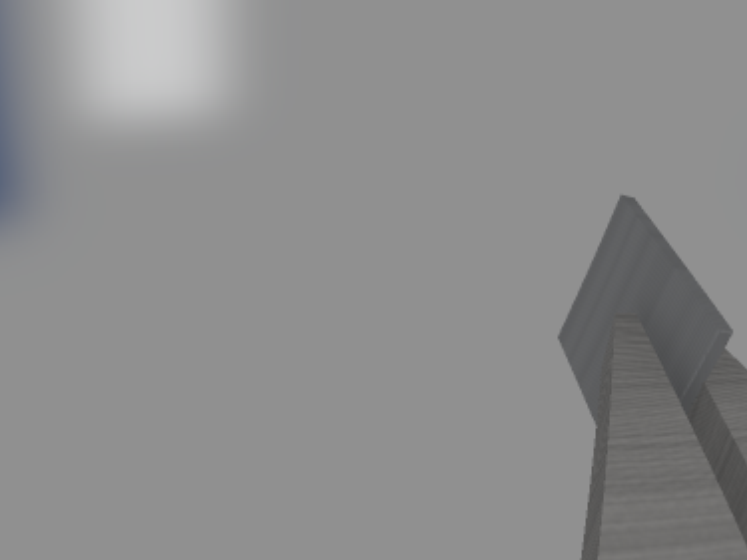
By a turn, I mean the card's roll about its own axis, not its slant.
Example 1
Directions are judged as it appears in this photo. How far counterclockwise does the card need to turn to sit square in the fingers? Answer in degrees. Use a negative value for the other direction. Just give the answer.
12.9

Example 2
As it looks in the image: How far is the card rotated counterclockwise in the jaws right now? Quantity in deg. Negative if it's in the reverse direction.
-12.9

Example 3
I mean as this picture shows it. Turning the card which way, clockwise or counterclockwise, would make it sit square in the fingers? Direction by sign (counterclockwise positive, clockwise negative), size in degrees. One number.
12.9

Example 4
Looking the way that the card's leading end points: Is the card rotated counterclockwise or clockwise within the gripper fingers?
clockwise
